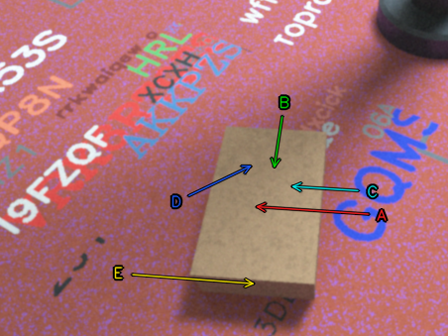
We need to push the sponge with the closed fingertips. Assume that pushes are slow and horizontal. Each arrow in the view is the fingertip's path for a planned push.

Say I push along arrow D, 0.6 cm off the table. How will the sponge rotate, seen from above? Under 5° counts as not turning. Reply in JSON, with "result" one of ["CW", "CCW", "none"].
{"result": "CW"}
